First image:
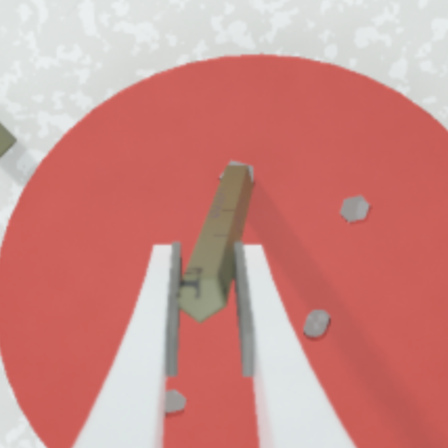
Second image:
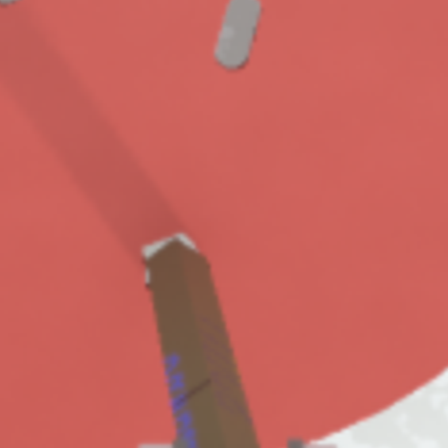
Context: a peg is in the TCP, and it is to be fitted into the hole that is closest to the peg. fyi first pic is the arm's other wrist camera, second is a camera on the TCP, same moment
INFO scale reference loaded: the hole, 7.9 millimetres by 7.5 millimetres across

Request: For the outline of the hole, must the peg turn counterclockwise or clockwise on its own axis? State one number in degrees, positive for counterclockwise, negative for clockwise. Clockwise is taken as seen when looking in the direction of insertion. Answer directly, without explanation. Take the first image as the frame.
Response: -15

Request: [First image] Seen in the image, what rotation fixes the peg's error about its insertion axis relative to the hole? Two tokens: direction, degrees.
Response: clockwise 15

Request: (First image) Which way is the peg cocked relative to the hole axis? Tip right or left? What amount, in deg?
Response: 4° right

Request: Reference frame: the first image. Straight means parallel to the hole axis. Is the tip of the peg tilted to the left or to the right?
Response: The tip is tilted to the right.

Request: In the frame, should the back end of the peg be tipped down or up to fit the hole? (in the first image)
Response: down

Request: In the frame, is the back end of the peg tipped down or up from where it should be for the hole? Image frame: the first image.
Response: up
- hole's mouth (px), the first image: [237, 178]
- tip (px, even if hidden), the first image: [237, 179]
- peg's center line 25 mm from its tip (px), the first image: [228, 205]
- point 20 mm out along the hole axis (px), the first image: [238, 204]
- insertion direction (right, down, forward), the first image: [0.03, -0.29, 0.96]
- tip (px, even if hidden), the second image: [175, 266]
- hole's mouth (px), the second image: [173, 266]
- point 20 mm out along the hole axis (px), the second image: [175, 319]
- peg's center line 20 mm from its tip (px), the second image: [189, 329]
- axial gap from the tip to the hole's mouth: 0.4 mm
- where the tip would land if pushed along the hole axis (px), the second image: [175, 265]
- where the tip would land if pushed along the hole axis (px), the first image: [237, 178]
